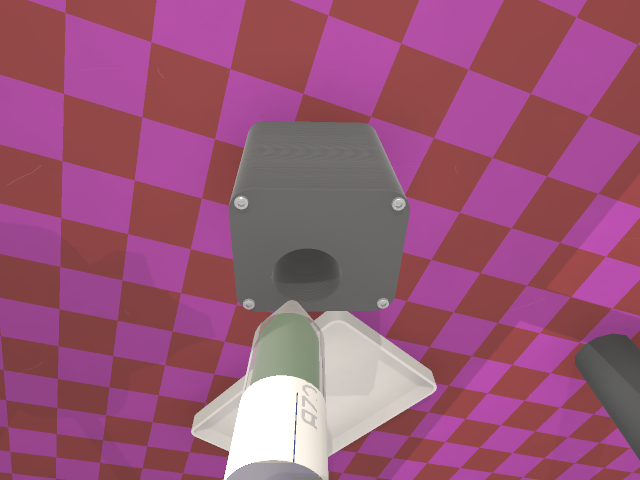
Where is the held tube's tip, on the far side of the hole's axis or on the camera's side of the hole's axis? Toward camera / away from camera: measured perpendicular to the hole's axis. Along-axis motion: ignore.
far side
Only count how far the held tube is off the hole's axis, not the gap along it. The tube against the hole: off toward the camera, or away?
away
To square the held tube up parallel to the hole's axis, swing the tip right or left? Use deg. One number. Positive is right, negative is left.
-2
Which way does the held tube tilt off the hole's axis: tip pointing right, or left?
right
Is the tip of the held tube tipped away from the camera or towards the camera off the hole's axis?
away
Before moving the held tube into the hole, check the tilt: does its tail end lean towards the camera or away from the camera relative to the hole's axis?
towards
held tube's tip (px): [292, 306]
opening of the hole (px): [306, 277]
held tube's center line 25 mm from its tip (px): [289, 341]
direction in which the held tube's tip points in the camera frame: [-0.01, -0.42, 0.91]
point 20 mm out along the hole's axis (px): [307, 307]
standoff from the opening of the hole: 5 mm
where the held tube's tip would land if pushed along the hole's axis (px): [292, 300]
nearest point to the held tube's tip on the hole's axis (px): [307, 283]
